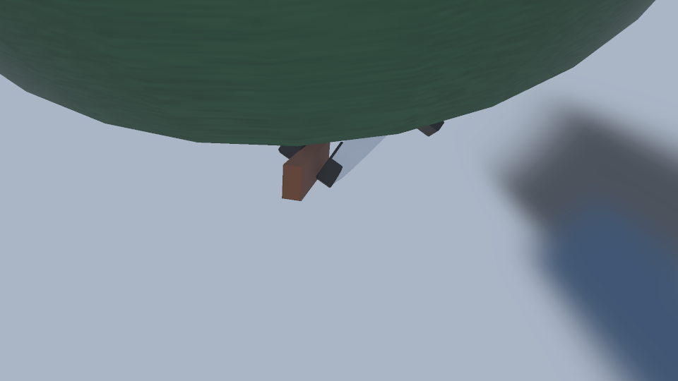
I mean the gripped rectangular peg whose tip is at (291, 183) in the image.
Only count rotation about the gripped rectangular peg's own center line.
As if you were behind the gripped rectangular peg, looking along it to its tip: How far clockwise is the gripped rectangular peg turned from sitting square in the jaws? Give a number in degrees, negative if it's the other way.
29
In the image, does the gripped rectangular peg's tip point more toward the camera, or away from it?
Toward
